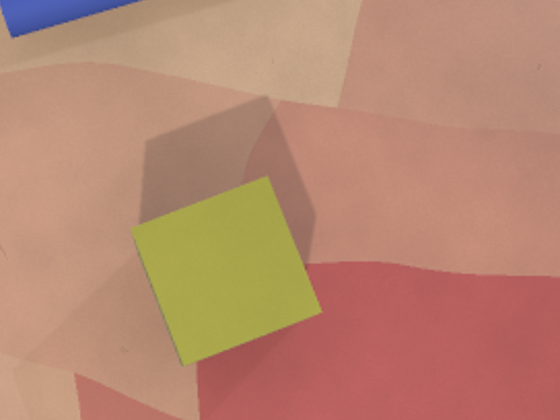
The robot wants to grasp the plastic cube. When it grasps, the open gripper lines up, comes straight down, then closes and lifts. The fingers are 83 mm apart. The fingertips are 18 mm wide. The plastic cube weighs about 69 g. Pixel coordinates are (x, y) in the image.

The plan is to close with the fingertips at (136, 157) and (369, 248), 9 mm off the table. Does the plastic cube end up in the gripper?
No.
